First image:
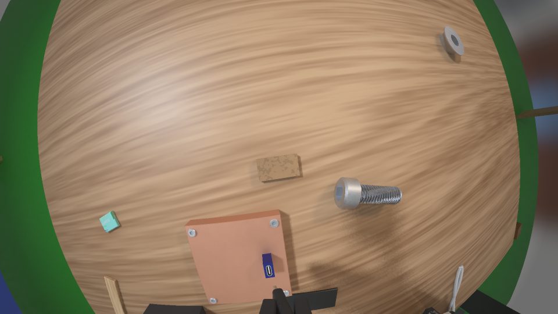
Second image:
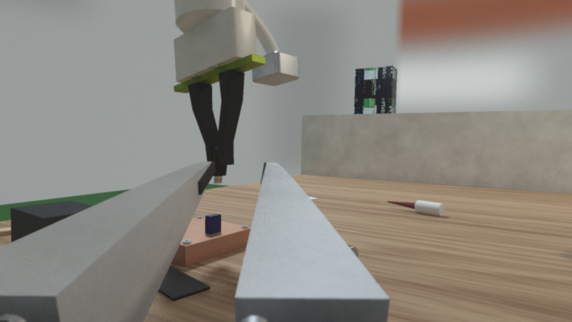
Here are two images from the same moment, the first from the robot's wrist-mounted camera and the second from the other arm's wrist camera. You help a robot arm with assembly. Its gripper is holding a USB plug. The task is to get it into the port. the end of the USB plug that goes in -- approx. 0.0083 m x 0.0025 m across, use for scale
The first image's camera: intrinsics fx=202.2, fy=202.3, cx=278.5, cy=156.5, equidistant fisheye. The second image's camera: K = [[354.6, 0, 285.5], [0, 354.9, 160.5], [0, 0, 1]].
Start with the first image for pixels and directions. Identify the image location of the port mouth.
(269,270)
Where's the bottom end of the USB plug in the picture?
(274,290)
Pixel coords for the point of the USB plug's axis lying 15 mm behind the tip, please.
(281,306)
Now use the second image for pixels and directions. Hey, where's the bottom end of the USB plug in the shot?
(217,183)
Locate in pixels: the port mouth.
(213,215)
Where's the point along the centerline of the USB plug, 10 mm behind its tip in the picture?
(218,172)
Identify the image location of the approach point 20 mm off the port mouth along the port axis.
(213,192)
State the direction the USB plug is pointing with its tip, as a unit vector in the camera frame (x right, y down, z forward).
[-0.13, 0.98, 0.14]
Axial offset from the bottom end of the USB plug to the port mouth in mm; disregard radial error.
28.3 mm
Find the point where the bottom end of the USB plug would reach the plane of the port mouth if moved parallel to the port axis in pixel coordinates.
(217,214)
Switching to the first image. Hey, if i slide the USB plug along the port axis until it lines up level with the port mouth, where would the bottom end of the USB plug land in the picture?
(271,266)
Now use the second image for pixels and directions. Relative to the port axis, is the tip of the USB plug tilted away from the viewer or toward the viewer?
Away
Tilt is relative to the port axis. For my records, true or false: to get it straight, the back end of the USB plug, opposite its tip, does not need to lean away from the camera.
False
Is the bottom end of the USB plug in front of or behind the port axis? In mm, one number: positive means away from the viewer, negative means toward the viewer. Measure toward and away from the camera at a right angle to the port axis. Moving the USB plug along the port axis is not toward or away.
0.6
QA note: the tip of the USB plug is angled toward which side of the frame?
Left
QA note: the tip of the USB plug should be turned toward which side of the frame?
Right
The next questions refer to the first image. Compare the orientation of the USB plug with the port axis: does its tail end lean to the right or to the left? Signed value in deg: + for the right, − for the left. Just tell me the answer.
8
